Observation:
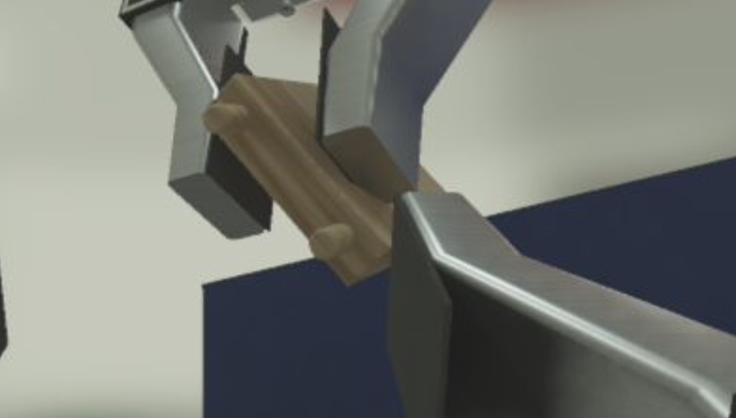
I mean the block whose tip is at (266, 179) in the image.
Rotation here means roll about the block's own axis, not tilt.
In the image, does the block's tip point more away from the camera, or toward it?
Toward

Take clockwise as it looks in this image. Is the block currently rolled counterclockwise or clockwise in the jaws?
Counterclockwise

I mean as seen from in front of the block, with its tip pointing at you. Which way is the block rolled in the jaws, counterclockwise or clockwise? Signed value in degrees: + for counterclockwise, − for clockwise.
30

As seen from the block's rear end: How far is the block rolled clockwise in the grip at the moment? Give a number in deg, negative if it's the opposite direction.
30

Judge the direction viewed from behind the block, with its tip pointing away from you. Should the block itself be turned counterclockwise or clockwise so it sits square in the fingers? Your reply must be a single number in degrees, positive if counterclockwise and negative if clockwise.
30
